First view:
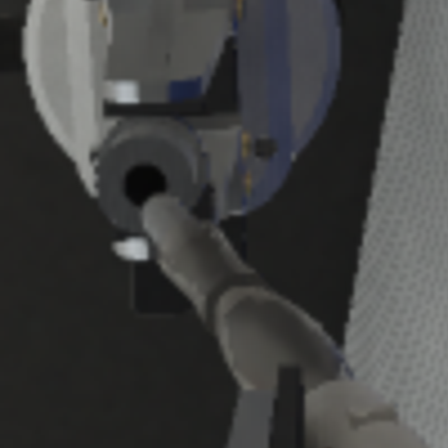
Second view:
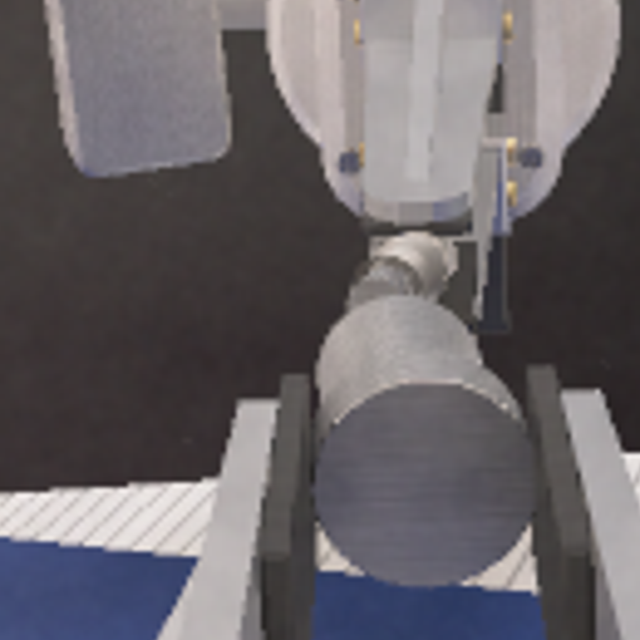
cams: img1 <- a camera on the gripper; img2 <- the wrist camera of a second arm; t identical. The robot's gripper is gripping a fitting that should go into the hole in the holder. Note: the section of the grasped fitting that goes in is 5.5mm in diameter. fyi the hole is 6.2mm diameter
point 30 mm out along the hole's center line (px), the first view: (132, 217)
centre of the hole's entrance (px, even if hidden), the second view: (398, 372)
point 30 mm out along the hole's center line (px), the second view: (374, 267)
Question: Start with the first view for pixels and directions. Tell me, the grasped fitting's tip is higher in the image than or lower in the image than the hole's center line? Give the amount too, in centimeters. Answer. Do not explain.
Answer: 0.03 cm higher
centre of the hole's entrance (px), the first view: (144, 185)
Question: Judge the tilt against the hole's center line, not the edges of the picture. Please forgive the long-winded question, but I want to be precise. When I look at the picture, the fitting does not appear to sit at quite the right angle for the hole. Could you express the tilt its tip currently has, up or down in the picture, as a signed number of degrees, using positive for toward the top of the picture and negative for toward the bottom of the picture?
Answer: +6.9°
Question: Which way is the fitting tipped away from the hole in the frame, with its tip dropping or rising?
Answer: rising
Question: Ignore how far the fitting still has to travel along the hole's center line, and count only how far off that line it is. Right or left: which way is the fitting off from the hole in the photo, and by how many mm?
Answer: Right, 3.7 mm
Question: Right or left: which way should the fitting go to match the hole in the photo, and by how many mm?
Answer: Left, 3.7 mm
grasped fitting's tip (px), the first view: (162, 215)
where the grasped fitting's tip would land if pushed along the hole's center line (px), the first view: (171, 183)
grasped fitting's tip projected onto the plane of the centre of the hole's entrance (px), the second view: (399, 413)
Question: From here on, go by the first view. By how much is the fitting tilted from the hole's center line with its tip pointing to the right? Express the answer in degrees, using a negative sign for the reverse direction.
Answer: -15.0
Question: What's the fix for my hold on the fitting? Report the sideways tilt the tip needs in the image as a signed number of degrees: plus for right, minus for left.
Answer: 15.0°
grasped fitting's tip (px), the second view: (375, 303)
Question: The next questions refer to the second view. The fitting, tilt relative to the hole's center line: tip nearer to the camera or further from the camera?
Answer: nearer
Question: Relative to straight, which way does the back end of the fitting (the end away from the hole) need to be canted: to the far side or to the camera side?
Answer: Camera side
